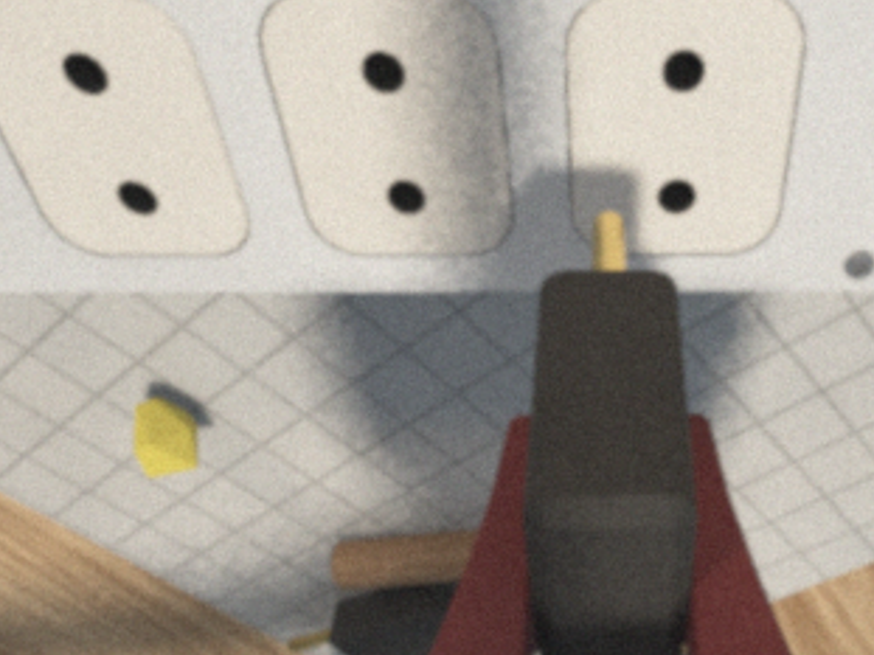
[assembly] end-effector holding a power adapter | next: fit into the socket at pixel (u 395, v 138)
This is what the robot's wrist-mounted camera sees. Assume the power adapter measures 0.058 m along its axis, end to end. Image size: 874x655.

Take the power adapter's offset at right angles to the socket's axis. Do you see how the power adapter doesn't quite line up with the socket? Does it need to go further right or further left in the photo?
It needs to go further left.

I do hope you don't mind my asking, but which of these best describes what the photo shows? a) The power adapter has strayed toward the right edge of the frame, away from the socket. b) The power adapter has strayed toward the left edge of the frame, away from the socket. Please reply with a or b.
a

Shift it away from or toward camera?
Toward

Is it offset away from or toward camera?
Away
